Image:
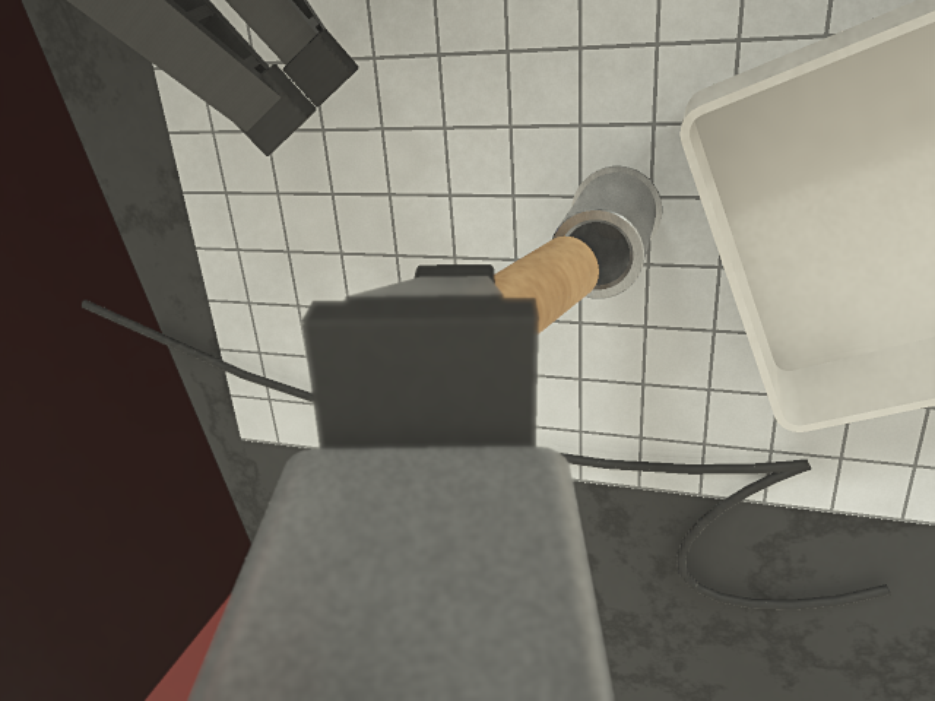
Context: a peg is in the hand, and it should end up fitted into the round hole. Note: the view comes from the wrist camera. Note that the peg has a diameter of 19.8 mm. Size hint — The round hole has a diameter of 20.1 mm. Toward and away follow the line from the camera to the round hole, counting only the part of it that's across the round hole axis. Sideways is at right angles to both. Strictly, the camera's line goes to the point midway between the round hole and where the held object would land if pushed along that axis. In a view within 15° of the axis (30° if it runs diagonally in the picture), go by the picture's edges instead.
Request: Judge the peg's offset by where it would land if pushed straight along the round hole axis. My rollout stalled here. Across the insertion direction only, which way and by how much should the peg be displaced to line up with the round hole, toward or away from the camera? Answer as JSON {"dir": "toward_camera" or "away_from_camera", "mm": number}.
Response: {"dir": "toward_camera", "mm": 5}
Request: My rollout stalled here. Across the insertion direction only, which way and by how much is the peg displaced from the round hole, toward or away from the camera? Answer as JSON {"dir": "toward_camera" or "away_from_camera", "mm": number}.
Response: {"dir": "away_from_camera", "mm": 5}
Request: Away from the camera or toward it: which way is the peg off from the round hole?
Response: away
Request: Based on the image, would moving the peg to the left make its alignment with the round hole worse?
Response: Yes
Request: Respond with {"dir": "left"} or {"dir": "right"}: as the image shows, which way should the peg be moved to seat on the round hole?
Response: {"dir": "right"}
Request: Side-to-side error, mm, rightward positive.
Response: -5 mm
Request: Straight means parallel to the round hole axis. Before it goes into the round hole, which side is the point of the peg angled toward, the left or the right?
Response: It's angled toward the right.
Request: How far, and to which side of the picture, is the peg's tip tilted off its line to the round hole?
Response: 13° to the right
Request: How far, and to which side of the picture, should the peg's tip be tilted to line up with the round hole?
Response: 13° to the left
